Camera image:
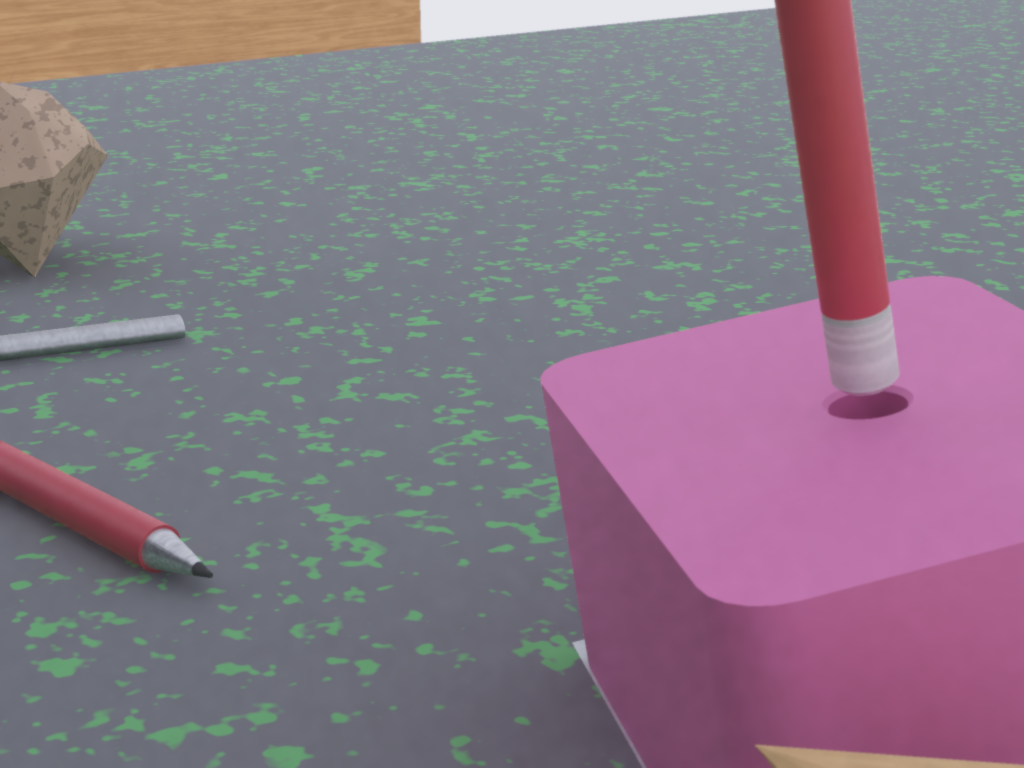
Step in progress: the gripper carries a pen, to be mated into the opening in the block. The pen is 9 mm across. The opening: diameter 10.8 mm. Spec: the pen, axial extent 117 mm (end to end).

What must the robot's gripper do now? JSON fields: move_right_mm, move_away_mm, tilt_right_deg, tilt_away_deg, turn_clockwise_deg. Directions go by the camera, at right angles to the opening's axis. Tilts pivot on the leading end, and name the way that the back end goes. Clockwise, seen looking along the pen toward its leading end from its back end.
{"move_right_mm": -0.1, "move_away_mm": 1.8, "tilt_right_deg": 2, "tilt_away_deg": 6, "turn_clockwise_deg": 0}

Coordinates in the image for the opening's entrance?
(867, 401)

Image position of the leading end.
(866, 383)

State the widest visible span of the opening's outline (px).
81 px

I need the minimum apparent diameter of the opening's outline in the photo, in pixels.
30 px

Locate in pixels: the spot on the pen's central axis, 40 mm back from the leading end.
(826, 100)

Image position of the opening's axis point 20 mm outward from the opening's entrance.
(853, 261)

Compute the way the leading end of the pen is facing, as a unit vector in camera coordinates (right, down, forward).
[0.21, 0.87, 0.44]

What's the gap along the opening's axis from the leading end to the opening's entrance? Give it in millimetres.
3.4 mm

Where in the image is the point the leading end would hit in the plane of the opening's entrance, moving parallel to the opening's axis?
(868, 406)

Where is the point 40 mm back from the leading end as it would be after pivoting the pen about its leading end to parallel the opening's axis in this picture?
(837, 89)
